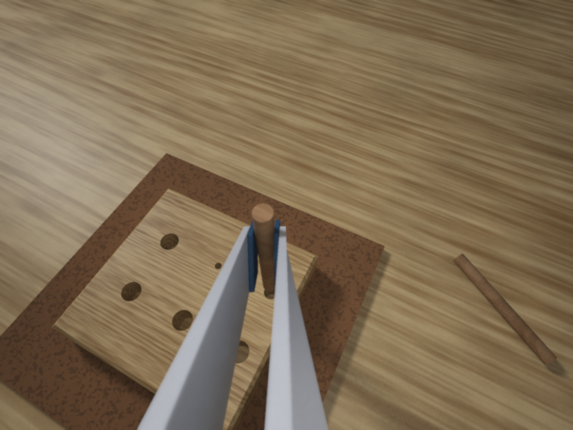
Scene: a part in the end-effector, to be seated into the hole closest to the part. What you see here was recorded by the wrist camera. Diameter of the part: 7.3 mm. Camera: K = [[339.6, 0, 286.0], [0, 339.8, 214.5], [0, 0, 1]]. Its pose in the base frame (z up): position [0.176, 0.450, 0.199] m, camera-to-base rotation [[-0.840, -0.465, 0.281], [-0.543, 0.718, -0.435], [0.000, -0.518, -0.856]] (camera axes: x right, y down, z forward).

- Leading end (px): (269, 284)
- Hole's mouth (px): (270, 292)
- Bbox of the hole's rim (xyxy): [263, 285, 278, 299]
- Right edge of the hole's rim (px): (277, 291)
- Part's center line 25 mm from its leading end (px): (268, 264)
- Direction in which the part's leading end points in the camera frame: [-0.01, 0.52, 0.86]
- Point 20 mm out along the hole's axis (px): (269, 278)
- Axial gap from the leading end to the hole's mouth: 12 mm
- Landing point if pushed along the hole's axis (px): (270, 292)
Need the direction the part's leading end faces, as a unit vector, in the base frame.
[0.01, 0.00, -1.00]
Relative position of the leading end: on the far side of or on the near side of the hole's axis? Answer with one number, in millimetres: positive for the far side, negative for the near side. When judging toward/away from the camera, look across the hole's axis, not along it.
0
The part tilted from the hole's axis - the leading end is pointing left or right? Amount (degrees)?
0°
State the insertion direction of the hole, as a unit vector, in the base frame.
[0.00, 0.00, -1.00]
